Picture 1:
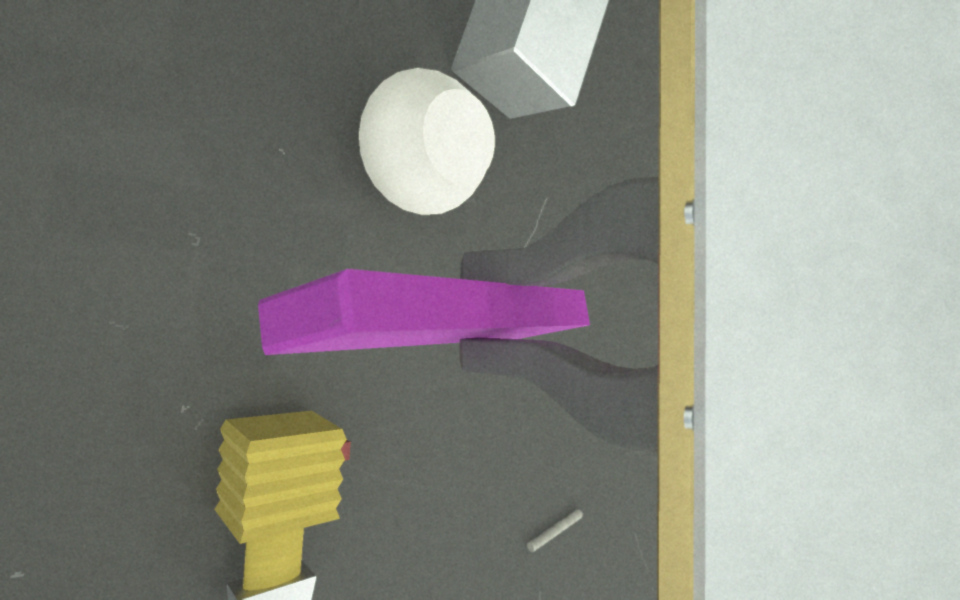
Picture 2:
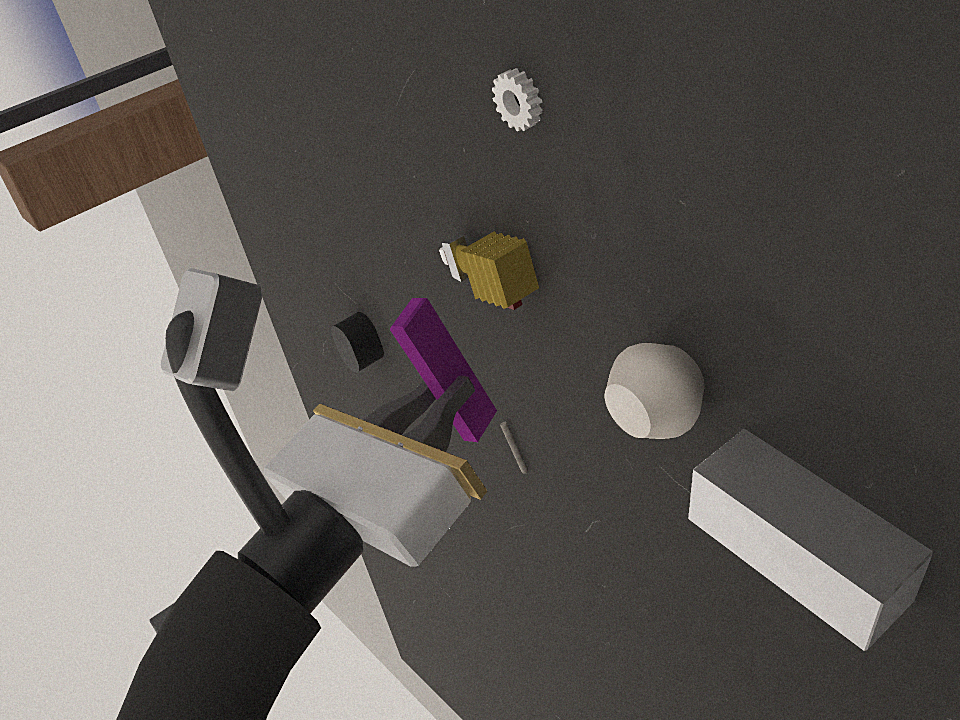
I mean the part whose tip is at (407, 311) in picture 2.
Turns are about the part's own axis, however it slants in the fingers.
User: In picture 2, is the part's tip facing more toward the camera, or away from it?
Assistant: Toward
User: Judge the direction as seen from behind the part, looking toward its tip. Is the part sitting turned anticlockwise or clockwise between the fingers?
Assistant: Clockwise
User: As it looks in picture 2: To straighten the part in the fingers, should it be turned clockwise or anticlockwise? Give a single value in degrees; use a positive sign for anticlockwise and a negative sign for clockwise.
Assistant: -11
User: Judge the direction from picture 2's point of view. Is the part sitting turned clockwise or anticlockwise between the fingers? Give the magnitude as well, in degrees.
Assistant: 11 degrees anticlockwise
